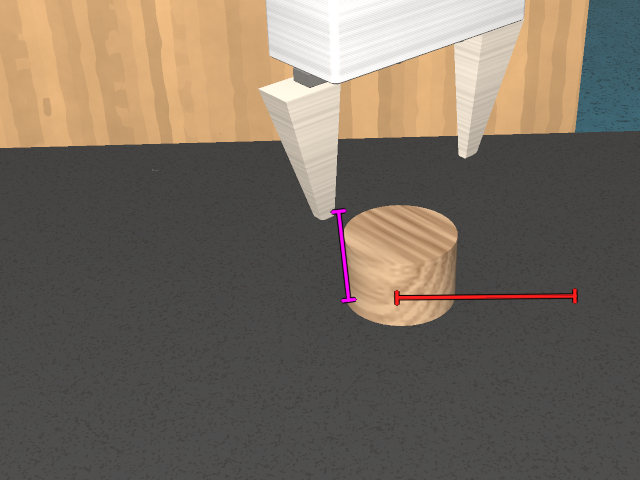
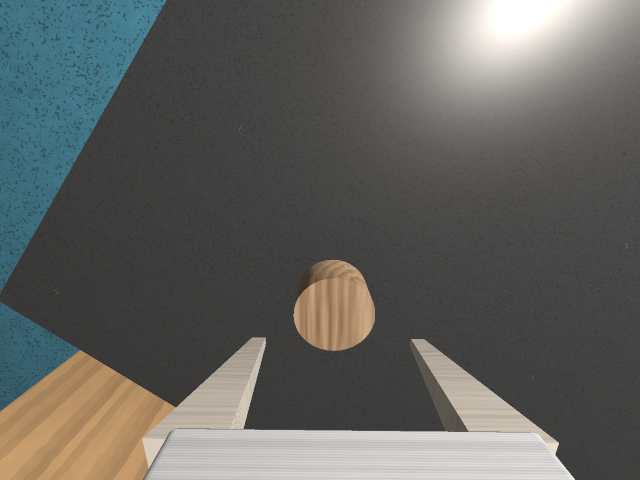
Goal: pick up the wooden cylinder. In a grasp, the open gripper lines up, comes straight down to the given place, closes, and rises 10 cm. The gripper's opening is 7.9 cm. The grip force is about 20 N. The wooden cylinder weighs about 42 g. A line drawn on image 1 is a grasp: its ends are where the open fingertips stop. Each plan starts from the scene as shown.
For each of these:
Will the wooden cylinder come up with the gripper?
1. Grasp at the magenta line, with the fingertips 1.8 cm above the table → No.
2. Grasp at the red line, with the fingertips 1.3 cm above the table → No.
